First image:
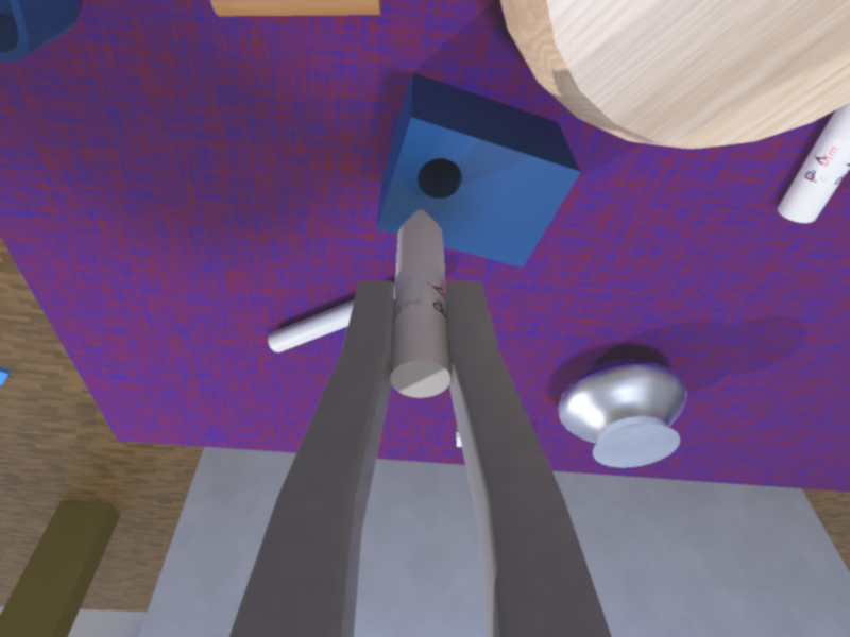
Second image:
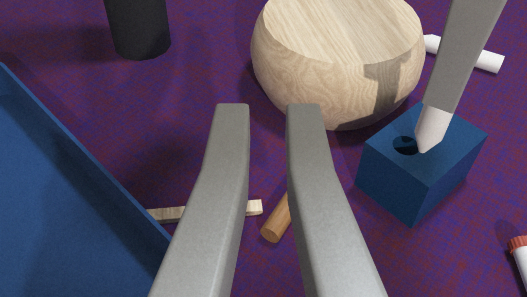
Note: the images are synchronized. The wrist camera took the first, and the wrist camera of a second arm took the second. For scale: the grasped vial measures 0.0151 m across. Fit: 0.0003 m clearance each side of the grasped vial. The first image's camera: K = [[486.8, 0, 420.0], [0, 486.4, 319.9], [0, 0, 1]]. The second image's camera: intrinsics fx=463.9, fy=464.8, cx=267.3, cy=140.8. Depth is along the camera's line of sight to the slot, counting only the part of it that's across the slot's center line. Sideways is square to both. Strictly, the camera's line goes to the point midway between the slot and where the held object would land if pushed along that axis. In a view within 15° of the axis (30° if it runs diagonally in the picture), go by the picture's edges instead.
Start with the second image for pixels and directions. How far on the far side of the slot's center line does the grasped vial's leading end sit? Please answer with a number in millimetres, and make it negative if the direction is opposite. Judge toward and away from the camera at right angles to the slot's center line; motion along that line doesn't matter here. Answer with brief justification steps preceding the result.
The second image: leading end at [421, 150], slot at [406, 145]
The first image: leading end at [420, 214], slot at [439, 179]
Let g be the gap along the axis, d the offset away from the second image's camera, and s the offset to the right in the second image
s ≈ 9.2 mm
In the second image it looks 0.0 mm out along the axis: 0.72 g + 0.69 d - 0.02 s = 0.0
In the first image it looks -7.6 mm across the axis (right is positive): 1.0 d - 0.01 s = -7.6
Solving: g = 7.5 mm, d = -7.5 mm
=> -7.5
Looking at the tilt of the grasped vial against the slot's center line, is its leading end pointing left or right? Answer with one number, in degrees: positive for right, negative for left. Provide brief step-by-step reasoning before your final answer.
Leading end at [421, 150]
30 mm back along its center line: [437, 111]
If it were straight, that would be at [437, 111]
The difference has a component of 0.0 px left
At about 2.05 px/mm, that's 0.0 / 2.05 = 0.0 mm
Its back end leans asin(0.0 / 30) = 0° that way
=> 0
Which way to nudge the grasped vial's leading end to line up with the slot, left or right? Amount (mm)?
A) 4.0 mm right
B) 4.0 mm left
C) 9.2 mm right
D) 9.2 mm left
D
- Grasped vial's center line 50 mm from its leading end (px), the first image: [420, 312]
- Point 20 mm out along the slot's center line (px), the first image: [441, 210]
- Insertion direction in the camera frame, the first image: [0.00, -0.71, 0.70]
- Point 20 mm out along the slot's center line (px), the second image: [414, 120]
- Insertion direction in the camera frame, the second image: [-0.03, 0.69, 0.73]
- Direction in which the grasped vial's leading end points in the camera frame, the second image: [-0.03, 0.69, 0.73]
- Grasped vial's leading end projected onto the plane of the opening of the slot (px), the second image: [418, 159]
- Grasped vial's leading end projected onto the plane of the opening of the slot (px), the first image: [420, 202]
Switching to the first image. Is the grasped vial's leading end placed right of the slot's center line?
No
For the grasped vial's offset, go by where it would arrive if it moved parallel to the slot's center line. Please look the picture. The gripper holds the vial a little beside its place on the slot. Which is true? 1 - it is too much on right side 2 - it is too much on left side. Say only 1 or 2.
2
